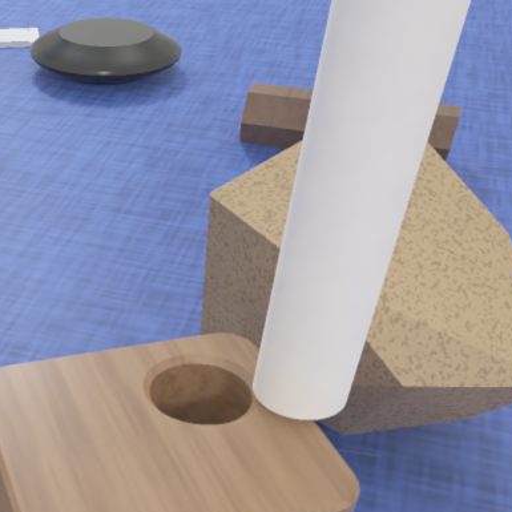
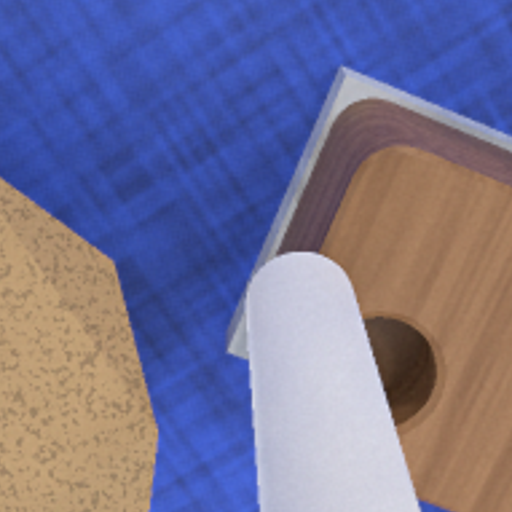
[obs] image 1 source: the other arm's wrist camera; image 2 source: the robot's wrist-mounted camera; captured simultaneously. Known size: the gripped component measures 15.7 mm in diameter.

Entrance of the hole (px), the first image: x=201, y=387
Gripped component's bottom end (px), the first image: x=299, y=390
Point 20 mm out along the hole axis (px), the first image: x=217, y=284
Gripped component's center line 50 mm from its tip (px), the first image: x=380, y=75
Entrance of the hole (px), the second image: x=377, y=377
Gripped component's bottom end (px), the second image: x=300, y=304
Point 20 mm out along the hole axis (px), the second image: x=393, y=430
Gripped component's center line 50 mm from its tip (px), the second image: x=325, y=443
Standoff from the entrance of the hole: 1.0 mm
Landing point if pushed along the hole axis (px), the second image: x=299, y=302
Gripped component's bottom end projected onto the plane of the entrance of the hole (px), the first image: x=298, y=395
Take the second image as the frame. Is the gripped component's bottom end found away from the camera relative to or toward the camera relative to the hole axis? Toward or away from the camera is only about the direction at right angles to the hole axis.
Toward
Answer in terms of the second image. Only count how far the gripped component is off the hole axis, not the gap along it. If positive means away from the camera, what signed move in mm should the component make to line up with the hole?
+14.1 mm
